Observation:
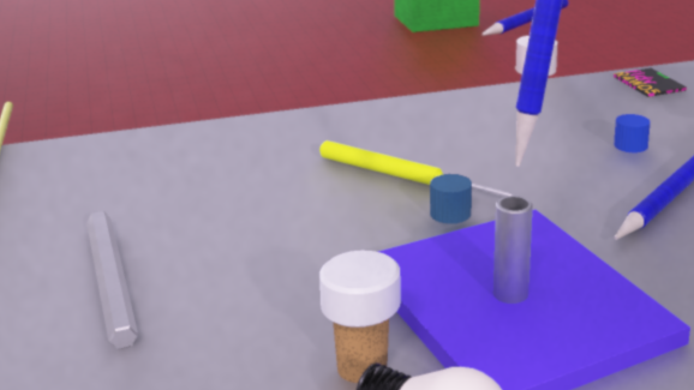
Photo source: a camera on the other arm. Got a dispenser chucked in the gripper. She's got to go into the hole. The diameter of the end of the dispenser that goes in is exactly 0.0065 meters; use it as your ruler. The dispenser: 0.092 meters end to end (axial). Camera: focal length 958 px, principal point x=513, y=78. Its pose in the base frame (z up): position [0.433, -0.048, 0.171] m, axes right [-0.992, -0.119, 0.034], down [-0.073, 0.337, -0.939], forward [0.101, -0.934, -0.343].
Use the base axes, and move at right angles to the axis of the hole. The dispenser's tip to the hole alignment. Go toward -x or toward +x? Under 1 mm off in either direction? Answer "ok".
ok
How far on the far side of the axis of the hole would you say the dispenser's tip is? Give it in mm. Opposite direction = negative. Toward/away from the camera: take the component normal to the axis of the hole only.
0
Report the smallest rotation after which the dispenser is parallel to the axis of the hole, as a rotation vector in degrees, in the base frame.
[-14, 7, 0]
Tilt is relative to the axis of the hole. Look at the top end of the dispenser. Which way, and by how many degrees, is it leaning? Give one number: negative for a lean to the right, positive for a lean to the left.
-8°
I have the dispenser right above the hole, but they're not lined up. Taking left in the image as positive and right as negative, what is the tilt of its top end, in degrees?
-8°
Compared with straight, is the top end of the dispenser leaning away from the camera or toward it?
Away
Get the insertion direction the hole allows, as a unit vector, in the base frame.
[0.00, 0.00, -1.00]
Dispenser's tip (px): x=517, y=165
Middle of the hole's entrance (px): x=514, y=203
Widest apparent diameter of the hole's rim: 29 px
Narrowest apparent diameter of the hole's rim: 13 px
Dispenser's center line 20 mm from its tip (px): x=530, y=99
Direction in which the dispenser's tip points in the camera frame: [-0.18, 0.98, 0.12]
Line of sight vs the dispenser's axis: 78 degrees
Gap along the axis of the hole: 12 mm
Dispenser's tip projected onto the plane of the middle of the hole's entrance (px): x=516, y=203
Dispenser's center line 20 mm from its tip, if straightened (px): x=520, y=102
